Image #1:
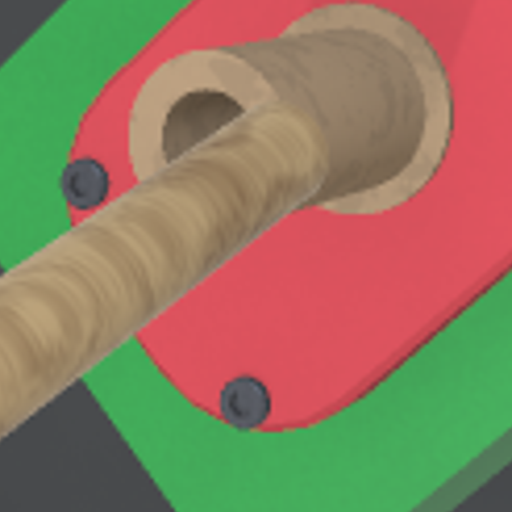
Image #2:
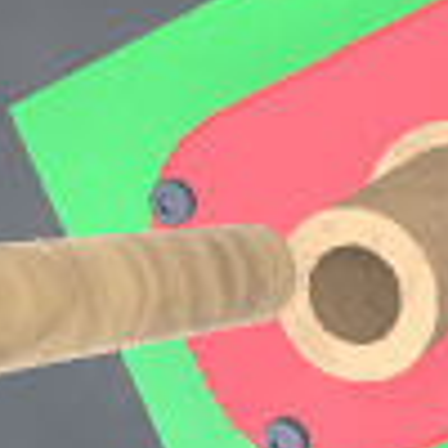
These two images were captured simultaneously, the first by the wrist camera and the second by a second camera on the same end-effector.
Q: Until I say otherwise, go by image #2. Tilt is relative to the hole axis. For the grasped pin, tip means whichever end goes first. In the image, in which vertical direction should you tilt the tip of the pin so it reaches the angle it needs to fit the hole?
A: Up

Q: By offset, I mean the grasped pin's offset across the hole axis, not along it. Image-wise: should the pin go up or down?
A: Down

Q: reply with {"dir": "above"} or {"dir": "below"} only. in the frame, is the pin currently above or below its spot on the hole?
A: {"dir": "above"}

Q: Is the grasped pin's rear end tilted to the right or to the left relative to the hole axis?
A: right

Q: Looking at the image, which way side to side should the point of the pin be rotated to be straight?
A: Right

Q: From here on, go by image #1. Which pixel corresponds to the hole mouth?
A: [208, 141]

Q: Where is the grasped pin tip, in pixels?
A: [280, 152]

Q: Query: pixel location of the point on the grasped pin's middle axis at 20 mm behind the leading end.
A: [153, 244]

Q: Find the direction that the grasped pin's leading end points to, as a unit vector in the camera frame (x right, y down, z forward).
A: [0.45, -0.19, 0.87]

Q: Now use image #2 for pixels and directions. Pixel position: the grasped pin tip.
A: [250, 273]

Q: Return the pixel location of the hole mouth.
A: [354, 294]

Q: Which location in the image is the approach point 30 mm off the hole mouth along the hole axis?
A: [195, 406]

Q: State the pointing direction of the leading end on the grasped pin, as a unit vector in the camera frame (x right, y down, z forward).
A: [0.37, 0.18, 0.91]

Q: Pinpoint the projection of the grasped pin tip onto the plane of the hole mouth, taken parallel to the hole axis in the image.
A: [267, 262]

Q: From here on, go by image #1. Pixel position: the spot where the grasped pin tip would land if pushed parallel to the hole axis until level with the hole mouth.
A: [300, 147]

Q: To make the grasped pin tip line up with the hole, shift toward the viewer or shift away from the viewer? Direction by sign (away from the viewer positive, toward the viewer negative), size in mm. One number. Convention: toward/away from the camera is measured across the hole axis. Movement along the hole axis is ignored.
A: 7.1
